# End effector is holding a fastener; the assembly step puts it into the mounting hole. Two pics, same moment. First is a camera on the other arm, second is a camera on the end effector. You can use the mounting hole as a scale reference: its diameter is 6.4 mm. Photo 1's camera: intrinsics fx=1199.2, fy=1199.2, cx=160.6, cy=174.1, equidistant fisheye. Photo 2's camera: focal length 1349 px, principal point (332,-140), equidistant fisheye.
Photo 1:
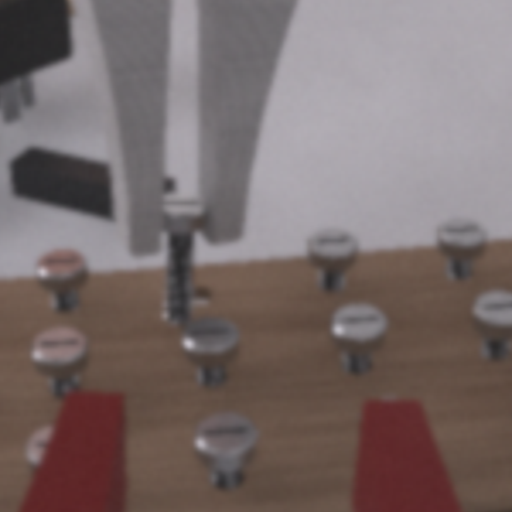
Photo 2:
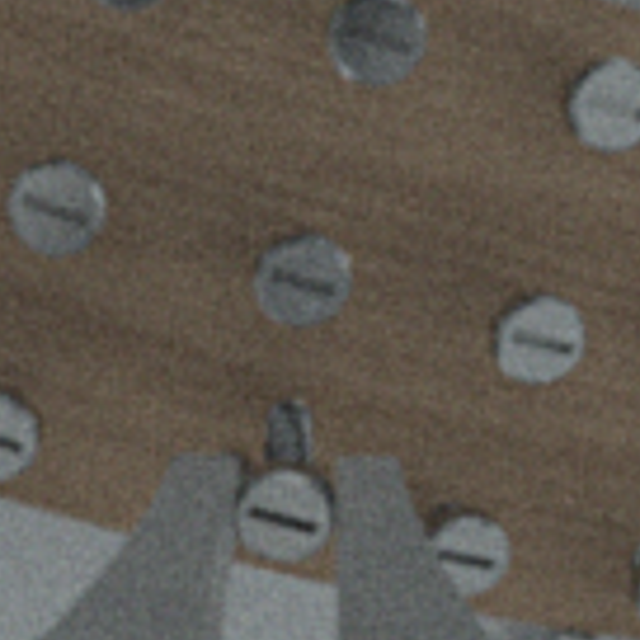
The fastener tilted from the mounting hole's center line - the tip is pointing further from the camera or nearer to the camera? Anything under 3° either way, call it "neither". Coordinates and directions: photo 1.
nearer
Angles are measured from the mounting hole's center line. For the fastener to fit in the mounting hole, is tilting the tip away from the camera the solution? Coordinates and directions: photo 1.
Yes
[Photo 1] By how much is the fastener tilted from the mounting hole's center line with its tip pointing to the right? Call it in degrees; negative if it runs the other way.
-4
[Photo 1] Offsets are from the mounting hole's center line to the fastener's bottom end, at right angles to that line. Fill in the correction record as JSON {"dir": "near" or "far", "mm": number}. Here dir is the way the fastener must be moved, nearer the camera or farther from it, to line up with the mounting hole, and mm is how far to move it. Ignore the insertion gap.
{"dir": "far", "mm": 9.6}
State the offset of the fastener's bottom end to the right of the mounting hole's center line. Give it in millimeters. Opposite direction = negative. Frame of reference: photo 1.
-4.9
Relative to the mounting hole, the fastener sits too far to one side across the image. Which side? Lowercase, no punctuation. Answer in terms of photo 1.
left
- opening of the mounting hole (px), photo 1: (199,294)
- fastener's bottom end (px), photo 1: (178,319)
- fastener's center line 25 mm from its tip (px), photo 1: (180,215)
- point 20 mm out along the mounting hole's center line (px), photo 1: (196,218)
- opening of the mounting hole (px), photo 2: (230,472)
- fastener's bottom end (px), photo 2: (290,420)
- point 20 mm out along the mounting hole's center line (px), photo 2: (233,535)
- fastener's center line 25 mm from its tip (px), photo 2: (284,508)
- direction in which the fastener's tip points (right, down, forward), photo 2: [0.00, 0.00, 1.00]
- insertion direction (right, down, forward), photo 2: [-0.09, 0.07, 0.99]
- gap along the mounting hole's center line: 0.5 mm
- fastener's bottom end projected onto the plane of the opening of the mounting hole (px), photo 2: (290,419)
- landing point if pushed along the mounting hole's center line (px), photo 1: (178,320)
